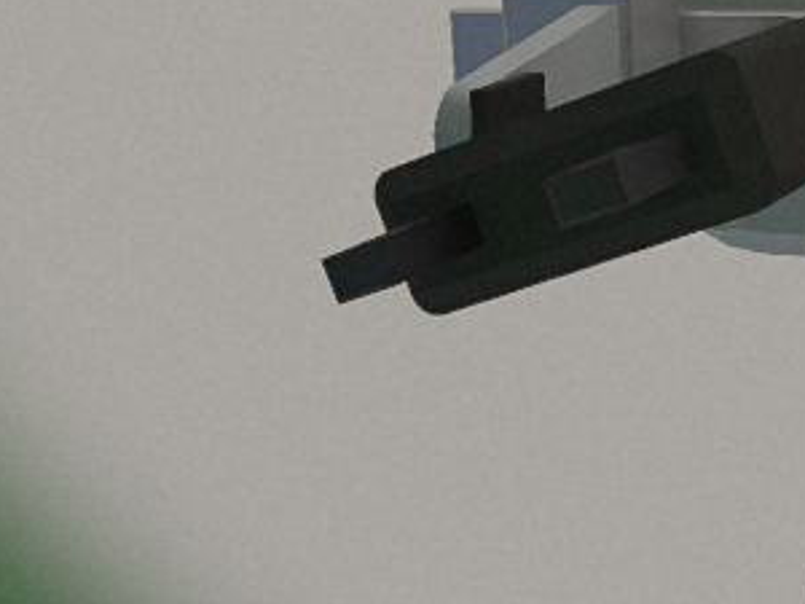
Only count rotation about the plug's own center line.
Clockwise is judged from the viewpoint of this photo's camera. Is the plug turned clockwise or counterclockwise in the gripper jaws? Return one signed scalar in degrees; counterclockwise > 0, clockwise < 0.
19
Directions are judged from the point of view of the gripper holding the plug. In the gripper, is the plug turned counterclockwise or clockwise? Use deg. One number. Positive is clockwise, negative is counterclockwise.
19
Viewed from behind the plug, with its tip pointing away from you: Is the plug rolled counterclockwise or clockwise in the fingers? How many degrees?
clockwise, 19°
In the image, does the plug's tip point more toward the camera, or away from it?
toward
